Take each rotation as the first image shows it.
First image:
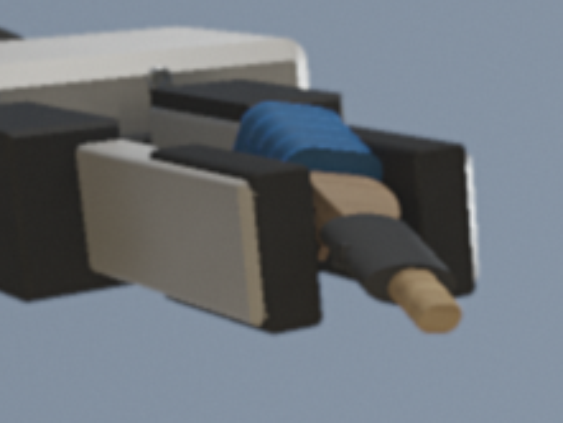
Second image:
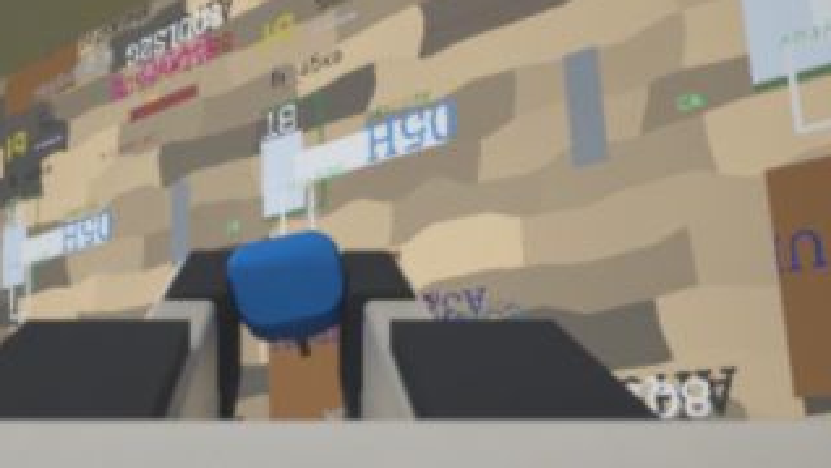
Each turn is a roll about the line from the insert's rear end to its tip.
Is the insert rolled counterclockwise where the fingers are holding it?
no
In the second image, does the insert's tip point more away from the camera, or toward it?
away
